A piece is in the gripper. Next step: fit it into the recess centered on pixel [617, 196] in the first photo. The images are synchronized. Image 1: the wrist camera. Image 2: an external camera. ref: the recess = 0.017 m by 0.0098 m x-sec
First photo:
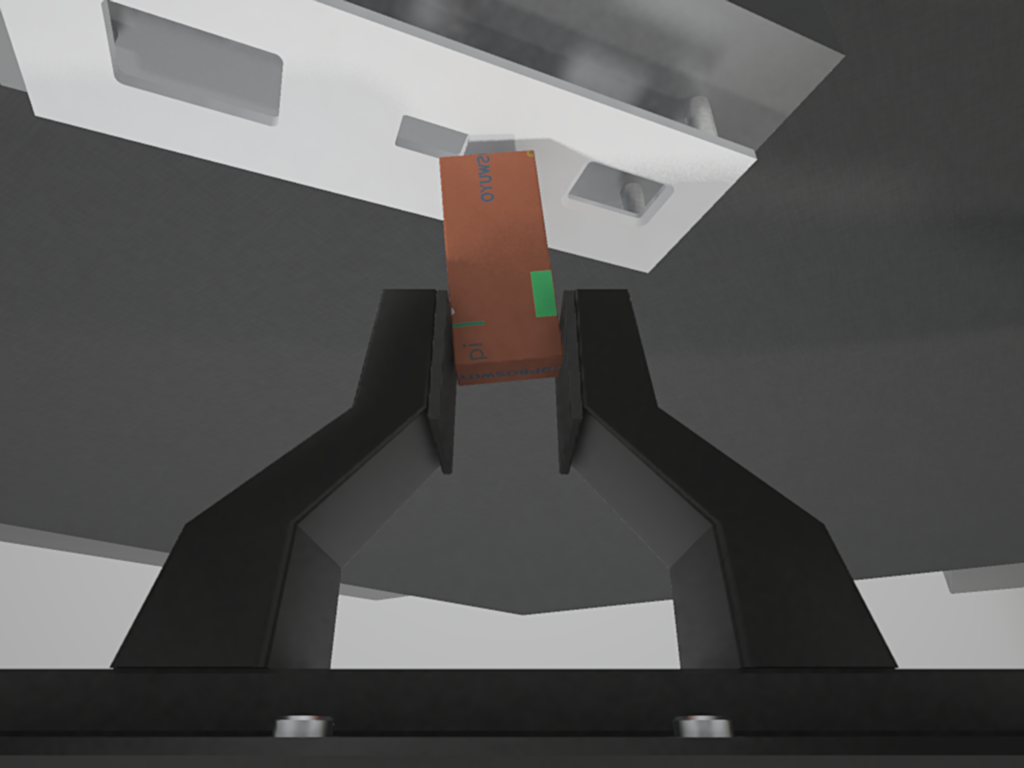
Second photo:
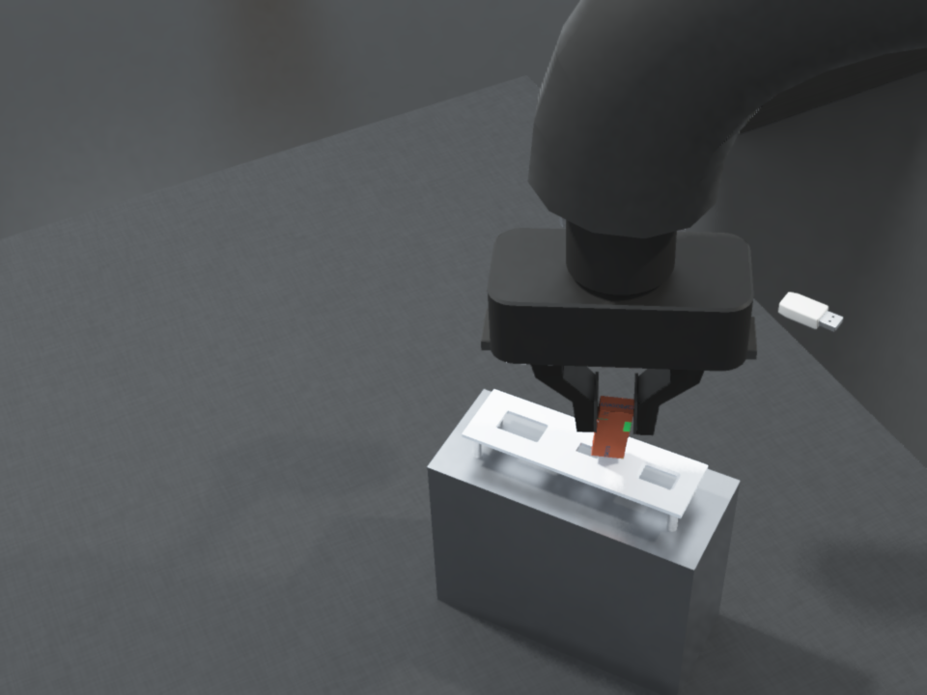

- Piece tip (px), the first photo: (487, 170)
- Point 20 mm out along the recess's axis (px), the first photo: (628, 279)
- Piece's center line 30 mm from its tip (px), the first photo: (504, 326)
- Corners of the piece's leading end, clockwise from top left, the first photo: (438, 156), (534, 149), (532, 183), (443, 190)
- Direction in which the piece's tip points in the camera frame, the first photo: [-0.10, -0.93, 0.35]
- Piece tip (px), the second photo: (607, 449)
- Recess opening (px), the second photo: (658, 475)
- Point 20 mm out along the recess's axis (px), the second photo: (660, 447)
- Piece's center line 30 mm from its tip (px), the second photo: (615, 414)
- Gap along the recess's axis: 0.0044 m
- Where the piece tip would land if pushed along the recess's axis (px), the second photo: (607, 455)
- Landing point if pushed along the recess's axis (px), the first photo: (487, 152)

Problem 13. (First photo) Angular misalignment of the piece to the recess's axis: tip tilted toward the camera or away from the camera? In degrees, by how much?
Toward, 8°

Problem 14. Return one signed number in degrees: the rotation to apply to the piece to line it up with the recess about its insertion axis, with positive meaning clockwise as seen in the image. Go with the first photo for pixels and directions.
22

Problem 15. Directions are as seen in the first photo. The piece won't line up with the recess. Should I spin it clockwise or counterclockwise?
Spin it 22° clockwise.

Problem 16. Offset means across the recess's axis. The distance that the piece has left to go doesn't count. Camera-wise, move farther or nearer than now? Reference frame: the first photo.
Farther

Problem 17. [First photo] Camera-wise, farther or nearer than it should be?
Nearer

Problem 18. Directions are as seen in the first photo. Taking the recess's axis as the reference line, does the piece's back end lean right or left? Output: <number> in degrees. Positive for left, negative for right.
-4

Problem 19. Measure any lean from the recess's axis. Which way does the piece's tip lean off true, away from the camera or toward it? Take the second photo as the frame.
Away

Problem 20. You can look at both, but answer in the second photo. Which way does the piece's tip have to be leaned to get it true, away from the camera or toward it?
Toward
